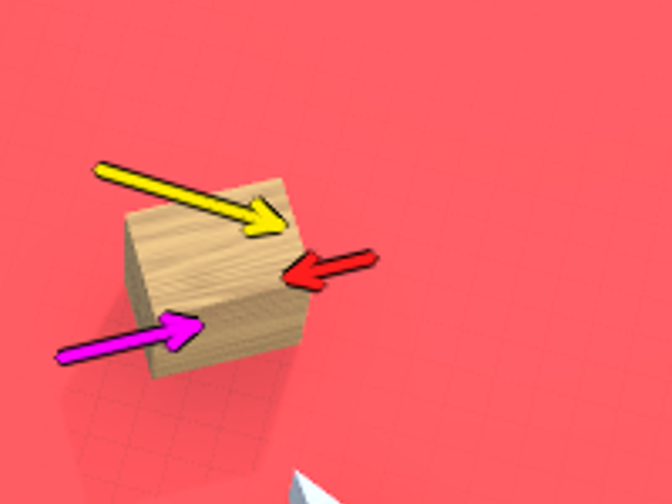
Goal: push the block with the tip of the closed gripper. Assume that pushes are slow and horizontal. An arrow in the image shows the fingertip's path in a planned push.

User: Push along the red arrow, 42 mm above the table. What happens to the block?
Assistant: It slides, and turns clockwise by about 20° (seen from above).
